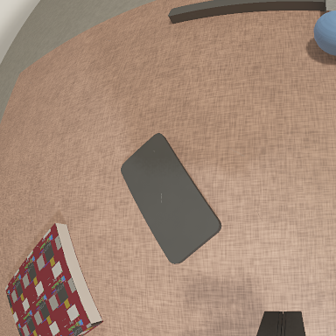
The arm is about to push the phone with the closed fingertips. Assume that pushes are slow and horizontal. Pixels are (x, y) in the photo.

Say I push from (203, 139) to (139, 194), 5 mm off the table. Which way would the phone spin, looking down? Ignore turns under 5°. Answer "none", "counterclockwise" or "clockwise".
counterclockwise
